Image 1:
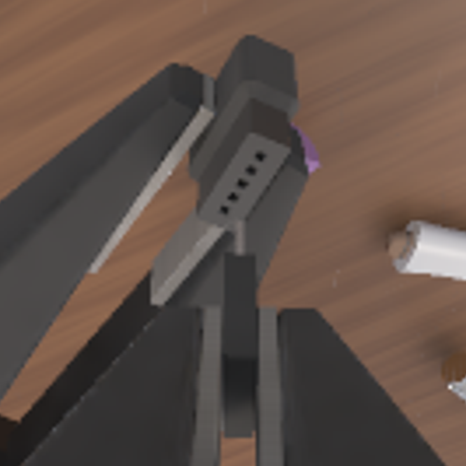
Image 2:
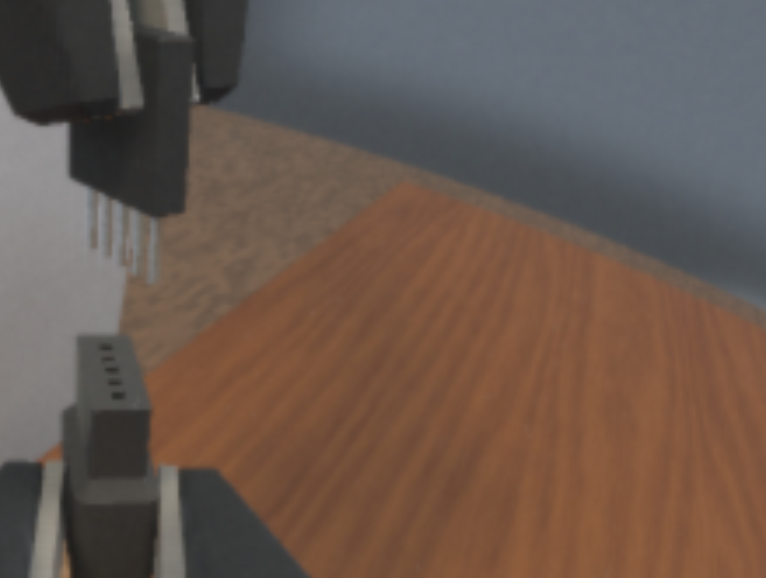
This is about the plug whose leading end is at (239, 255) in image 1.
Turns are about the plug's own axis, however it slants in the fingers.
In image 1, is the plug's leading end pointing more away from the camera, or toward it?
Away
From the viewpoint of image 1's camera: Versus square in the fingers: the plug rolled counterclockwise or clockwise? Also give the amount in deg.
0°
